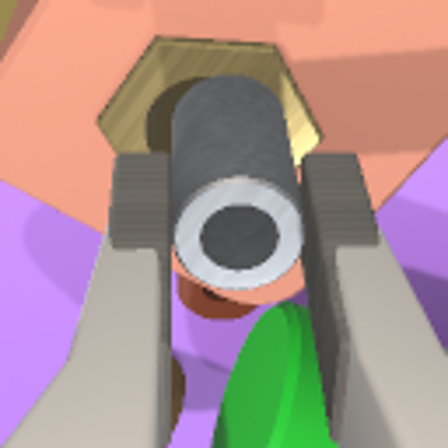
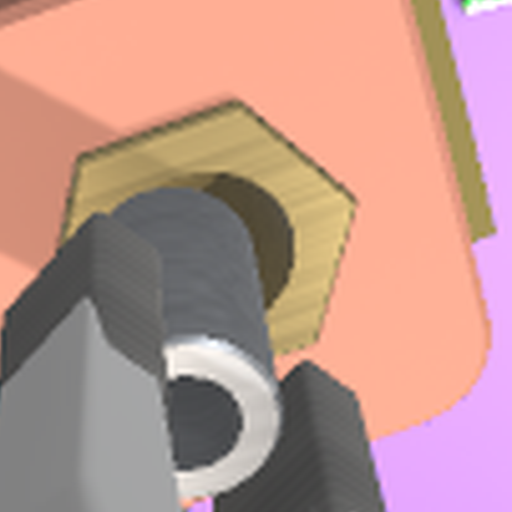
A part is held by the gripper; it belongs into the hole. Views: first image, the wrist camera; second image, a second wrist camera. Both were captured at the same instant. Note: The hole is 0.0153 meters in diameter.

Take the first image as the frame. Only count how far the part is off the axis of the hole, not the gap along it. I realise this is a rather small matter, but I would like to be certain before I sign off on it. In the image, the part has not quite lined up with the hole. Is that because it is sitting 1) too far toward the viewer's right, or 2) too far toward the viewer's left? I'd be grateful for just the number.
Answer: 1

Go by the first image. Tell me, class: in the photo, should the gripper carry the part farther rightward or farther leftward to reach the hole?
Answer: It should carry it farther leftward.

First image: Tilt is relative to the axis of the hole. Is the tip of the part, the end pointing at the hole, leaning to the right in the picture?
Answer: No

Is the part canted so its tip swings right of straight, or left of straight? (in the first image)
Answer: Left

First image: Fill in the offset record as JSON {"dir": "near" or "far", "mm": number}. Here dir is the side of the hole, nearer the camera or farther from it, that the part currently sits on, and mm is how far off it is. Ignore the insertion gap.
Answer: {"dir": "near", "mm": 1.6}

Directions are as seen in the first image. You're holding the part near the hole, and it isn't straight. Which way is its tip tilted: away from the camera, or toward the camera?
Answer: away
